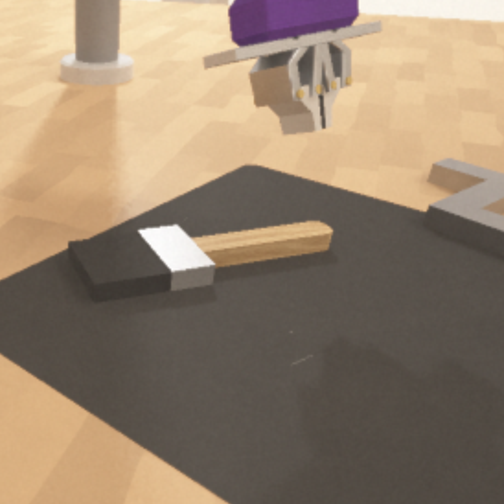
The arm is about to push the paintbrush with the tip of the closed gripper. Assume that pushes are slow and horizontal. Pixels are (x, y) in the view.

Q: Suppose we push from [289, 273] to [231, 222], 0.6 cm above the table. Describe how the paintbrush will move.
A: It slides, and turns counterclockwise by about 40° (seen from above).
